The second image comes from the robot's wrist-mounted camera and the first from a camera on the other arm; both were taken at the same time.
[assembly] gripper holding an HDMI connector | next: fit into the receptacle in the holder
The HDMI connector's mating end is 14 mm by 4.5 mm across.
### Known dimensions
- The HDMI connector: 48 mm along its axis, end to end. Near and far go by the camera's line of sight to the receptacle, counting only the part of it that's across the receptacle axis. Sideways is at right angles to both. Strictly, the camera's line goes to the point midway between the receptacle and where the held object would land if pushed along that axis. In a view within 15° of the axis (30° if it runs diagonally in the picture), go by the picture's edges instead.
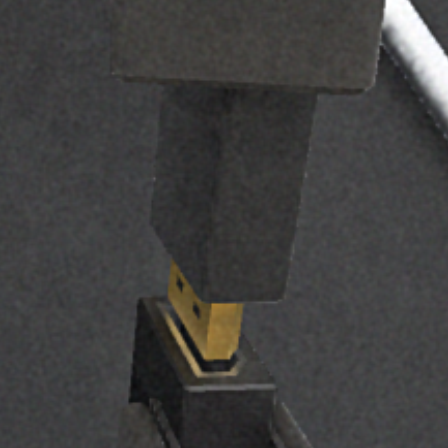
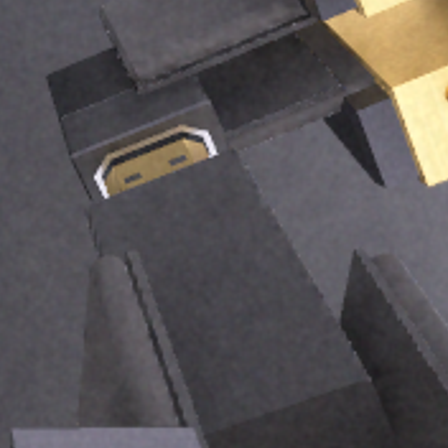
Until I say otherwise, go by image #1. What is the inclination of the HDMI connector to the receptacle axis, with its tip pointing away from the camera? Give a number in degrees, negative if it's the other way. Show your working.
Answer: Tip at (203,327)
20 mm back along its center line: (221,174)
If it were straight, that would be at (222,174)
The difference has a component of 0.0 px towards the camera
At about 3.23 px/mm, that's 0.0 / 3.23 = 0.0 mm
Its rear end leans asin(0.0 / 20) = 0° that way
So: 0

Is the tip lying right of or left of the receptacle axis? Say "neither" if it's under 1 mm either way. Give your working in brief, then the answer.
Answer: Tip at (203,327), receptacle at (202,336)
Gap along the axis ≈ 1.2 mm
Pushed straight in, it lands at (202,335)
Its miss has a component of 0.4 px left
Scale that way ≈ 8.82 px/mm
Offset = 0.4 / 8.82 = 0.0 mm
So: neither

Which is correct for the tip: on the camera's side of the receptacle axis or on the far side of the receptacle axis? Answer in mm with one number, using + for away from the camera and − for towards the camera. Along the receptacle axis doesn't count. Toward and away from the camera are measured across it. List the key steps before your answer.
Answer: Image #1: tip at (203,327), receptacle at (202,336)
Image #2: tip at (153,165), receptacle at (153,159)
Let g be the gap along the axis, d the offset away from image #1's camera, and s the offset to the right in image #1
s ≈ 0.0 mm
In image #1 it looks 1.1 mm out along the axis: 0.85 g + 0.52 d = 1.1
In image #2 it looks -0.2 mm across the axis (right is positive): -0.93 d + 0.36 s = -0.2
Solving: g = 1.2 mm, d = 0.2 mm
So: 0.2

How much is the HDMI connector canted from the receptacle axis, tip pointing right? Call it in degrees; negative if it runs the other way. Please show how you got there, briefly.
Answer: Tip at (203,327)
20 mm back along its center line: (221,174)
If it were straight, that would be at (222,174)
The difference has a component of 0.1 px left
At about 9.5 px/mm, that's 0.1 / 9.5 = 0.0 mm
Its rear end leans asin(0.0 / 20) = 0° that way
So: 0
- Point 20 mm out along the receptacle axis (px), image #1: (221,185)
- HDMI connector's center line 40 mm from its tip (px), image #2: (248,385)
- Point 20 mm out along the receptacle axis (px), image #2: (192,251)
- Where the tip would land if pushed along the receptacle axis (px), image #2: (151,160)
